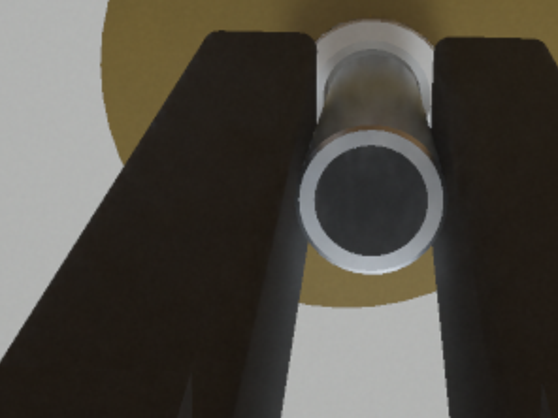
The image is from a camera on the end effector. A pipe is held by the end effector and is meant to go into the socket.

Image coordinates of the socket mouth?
(372, 99)
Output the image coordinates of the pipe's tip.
(374, 100)
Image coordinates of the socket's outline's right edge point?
(421, 99)
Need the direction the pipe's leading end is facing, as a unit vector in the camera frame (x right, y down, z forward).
[0.02, -0.15, 0.99]
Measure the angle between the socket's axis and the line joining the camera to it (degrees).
7 degrees
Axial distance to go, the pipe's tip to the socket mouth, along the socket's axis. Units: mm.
Hard to tell when looking along the axis: probably 0 to 6 mm. A look from the side would settle it.
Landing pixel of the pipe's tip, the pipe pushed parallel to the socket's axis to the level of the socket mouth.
(374, 98)
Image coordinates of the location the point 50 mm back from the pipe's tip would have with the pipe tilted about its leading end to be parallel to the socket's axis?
(372, 159)
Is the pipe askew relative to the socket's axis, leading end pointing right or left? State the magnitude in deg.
0 degrees
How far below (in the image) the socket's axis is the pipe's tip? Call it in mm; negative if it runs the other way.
0.0
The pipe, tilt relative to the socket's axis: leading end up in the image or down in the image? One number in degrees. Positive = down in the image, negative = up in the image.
0
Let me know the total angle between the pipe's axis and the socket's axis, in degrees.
0 degrees
